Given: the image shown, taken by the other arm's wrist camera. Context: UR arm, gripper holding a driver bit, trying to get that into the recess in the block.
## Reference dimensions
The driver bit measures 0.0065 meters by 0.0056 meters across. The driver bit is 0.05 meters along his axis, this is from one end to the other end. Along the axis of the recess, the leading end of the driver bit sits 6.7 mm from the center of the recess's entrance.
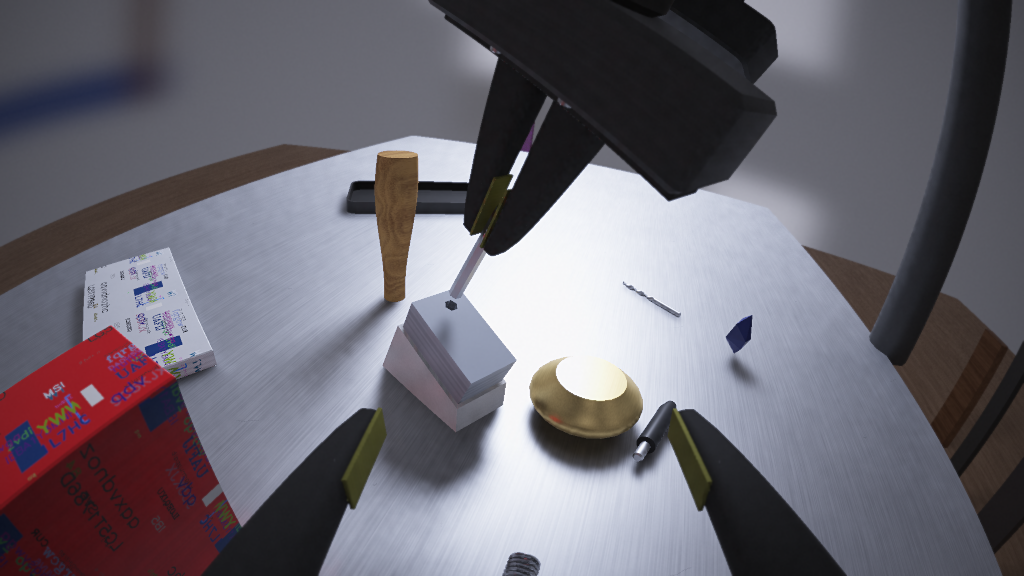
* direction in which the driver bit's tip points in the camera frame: [-0.47, 0.73, 0.50]
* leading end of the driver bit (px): [454, 294]
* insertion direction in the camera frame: [-0.39, 0.65, 0.65]
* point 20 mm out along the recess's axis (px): [464, 277]

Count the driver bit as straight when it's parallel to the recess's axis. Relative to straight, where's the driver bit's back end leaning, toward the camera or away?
It's leaning away from the camera.

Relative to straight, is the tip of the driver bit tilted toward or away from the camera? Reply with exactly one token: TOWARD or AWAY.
TOWARD

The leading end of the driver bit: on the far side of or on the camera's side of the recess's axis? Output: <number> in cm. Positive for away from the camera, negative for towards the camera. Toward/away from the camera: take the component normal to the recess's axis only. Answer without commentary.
0.06

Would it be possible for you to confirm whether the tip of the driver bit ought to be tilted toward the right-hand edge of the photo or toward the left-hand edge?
It ought to be tilted toward the right-hand edge.

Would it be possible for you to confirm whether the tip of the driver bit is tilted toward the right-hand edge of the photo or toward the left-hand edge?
It is tilted toward the left-hand edge.
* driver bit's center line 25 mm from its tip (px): [477, 254]
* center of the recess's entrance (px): [451, 305]
